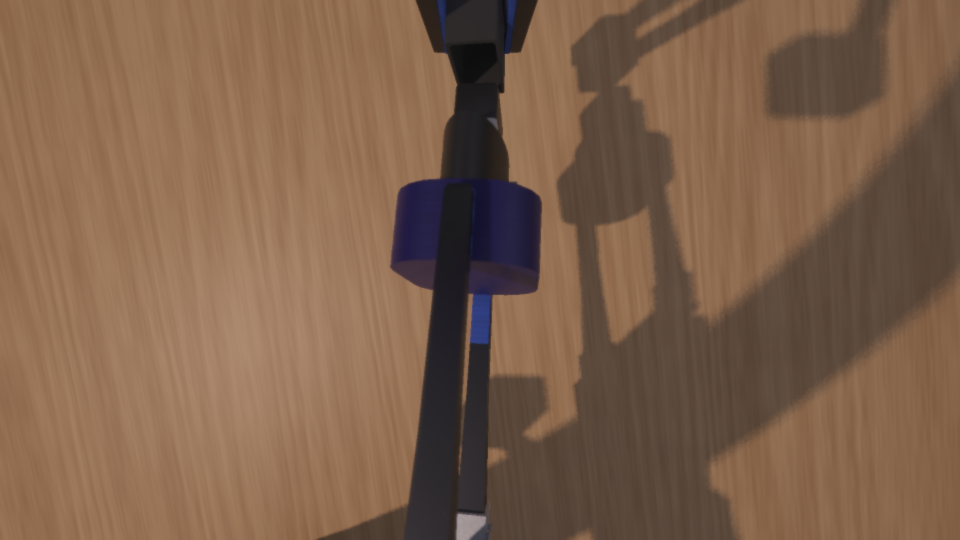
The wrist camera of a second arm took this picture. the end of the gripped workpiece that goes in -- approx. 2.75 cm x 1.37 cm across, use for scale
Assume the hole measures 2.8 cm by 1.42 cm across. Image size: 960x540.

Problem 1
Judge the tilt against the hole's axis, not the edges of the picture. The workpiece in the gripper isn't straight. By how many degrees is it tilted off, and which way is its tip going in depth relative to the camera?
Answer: 6°, tip away from the camera

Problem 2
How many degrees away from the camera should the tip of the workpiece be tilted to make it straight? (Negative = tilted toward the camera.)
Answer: -6°

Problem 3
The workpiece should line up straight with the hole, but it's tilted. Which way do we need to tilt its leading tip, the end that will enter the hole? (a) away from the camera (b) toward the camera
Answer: b

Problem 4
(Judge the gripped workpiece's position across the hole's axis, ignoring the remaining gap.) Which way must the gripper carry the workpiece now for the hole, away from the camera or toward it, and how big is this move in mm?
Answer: Toward the camera, 7 mm.

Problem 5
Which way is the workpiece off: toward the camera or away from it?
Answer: Away from the camera, 7 mm.

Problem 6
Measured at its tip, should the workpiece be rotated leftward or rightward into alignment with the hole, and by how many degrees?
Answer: Leftward, 3°

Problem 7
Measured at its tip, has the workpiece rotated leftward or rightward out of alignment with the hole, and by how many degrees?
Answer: Rightward, 3°

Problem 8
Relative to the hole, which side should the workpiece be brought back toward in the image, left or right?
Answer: Left

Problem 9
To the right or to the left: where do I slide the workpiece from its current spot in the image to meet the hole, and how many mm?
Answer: To the left, 2 mm

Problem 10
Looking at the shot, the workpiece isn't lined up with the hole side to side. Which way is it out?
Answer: Right
